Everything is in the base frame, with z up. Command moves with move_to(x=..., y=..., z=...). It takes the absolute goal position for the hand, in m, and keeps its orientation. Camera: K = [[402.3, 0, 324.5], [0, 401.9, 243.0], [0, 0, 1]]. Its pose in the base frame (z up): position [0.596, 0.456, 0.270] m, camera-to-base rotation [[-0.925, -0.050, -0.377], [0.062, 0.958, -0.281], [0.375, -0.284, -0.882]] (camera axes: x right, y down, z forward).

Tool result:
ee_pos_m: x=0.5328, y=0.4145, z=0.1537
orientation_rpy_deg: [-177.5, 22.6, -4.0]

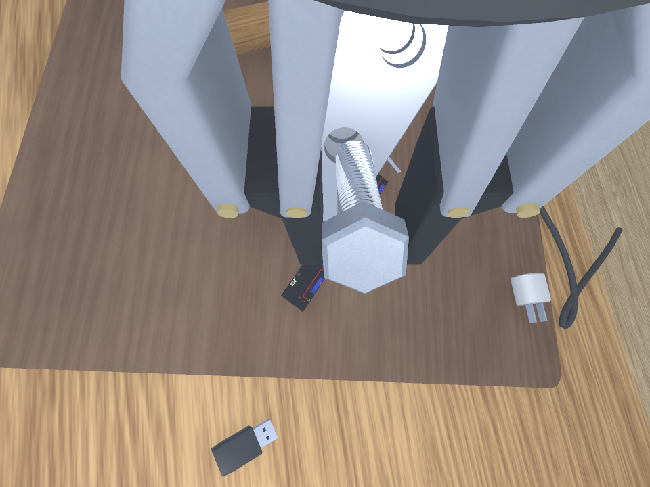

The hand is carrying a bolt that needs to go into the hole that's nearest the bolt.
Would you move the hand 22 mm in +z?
move_to(x=0.5328, y=0.4145, z=0.1757)
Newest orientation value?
[-177.5, 22.6, -4.0]
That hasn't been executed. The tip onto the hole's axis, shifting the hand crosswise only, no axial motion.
move_to(x=0.5378, y=0.4119, z=0.1550)
